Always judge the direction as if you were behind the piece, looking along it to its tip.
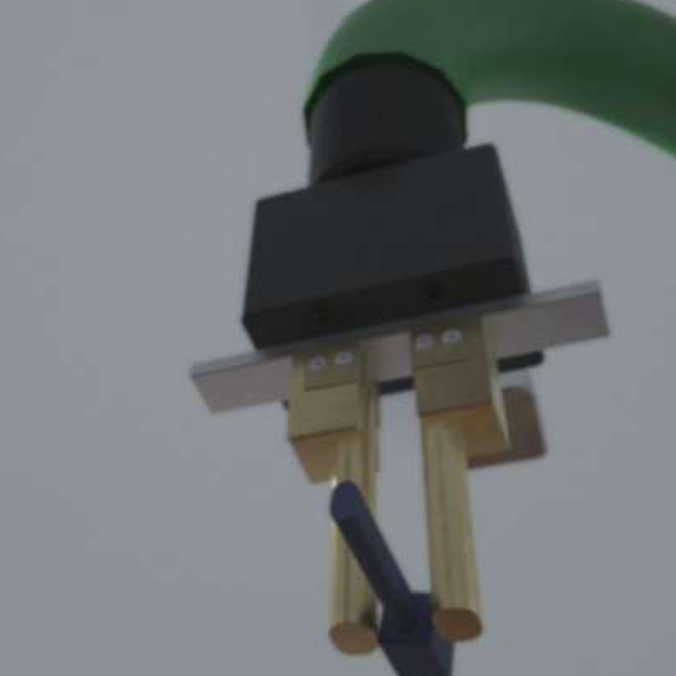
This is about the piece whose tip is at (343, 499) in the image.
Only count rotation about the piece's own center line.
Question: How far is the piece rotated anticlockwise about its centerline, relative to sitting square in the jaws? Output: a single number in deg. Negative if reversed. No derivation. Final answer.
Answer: 10
